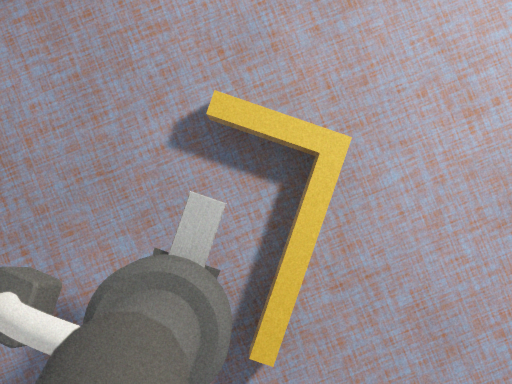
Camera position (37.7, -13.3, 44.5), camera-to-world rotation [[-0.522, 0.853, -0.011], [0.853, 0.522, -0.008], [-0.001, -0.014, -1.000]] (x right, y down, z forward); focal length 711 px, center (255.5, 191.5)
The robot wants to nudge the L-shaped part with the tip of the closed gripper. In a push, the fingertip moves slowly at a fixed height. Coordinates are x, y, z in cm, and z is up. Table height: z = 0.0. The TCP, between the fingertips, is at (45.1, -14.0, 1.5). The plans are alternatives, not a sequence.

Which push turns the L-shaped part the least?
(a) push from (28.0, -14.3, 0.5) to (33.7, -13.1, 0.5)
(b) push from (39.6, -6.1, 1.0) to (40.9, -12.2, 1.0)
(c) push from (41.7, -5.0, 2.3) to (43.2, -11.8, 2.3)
(a)
